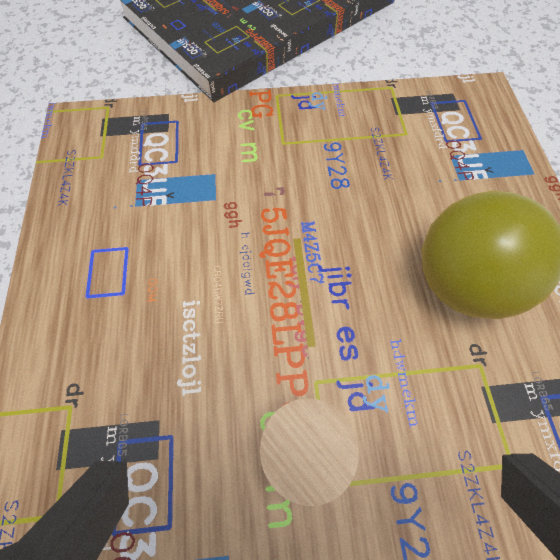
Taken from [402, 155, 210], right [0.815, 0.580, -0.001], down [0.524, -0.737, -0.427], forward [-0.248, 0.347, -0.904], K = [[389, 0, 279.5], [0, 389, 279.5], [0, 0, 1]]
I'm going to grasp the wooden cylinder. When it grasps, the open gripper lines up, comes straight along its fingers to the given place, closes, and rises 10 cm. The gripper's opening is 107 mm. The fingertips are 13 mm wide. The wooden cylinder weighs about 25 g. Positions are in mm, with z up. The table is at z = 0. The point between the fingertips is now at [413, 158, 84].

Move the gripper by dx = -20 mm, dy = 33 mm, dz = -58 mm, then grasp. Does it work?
No.
